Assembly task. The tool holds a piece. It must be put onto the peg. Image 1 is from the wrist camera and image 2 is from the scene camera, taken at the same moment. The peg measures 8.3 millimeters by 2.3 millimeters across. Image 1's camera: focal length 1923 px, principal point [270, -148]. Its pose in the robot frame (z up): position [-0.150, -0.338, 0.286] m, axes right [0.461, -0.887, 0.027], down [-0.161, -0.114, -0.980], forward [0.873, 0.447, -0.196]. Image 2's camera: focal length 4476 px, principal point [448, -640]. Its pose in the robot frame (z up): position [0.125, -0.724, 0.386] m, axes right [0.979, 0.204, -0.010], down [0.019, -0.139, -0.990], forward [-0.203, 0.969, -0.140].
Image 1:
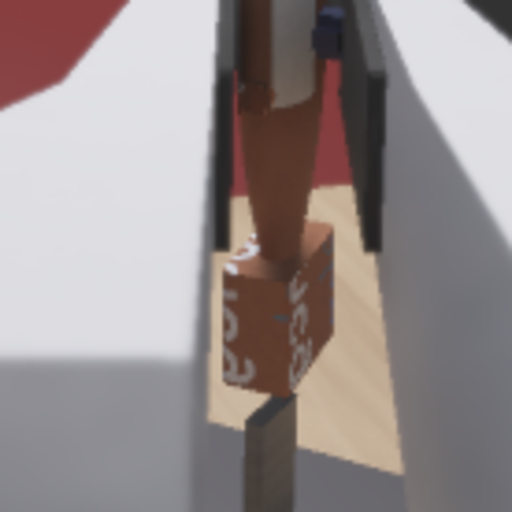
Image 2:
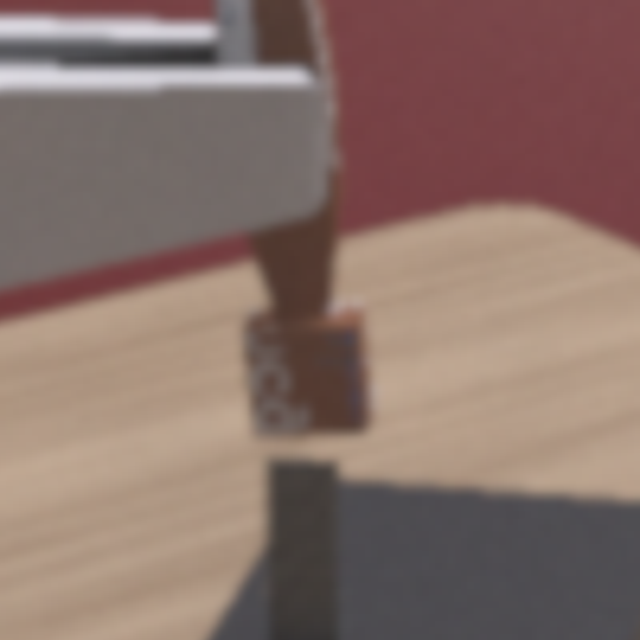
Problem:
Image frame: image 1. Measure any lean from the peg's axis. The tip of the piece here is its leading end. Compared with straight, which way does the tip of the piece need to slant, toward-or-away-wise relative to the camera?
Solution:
Toward the camera
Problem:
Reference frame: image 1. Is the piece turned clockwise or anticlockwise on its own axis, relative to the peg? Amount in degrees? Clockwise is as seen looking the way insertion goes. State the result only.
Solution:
Anticlockwise, 6°
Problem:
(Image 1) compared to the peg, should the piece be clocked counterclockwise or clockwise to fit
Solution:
clockwise
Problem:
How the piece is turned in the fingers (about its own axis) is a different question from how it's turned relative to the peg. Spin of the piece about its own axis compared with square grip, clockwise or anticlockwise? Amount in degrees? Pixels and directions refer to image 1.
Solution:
Clockwise, 23°
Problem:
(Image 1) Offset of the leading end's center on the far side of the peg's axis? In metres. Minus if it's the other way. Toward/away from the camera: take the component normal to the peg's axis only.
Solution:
+0.0014
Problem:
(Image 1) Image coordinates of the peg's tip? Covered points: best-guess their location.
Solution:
[271, 407]
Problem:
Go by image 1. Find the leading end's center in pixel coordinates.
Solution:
[279, 360]
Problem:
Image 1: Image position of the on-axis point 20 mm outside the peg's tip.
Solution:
[277, 220]
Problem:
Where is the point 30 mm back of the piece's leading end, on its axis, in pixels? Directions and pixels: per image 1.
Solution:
[281, 85]
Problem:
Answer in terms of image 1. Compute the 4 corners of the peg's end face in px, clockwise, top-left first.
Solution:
[242, 421], [280, 388], [300, 393], [262, 427]
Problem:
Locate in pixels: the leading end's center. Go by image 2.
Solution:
[314, 425]
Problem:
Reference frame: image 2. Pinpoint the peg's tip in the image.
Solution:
[301, 462]
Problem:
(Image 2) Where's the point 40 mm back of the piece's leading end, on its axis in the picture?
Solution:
[276, 82]
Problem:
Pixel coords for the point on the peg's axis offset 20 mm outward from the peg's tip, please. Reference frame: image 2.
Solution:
[299, 291]
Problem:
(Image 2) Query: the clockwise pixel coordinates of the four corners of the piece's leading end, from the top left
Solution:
[262, 416], [376, 410], [368, 434], [252, 440]
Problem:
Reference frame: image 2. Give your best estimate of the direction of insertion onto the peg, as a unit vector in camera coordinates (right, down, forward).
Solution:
[0.01, 0.99, 0.14]
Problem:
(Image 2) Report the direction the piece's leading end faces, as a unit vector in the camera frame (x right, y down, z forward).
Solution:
[0.10, 0.98, 0.14]
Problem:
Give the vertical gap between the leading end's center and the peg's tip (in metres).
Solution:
0.0044 m
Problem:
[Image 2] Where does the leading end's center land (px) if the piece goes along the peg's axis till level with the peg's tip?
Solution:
[315, 463]
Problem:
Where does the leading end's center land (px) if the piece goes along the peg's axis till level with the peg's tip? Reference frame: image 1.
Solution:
[278, 400]
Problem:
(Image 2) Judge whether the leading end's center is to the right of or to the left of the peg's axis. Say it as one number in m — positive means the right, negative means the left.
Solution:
+0.0015
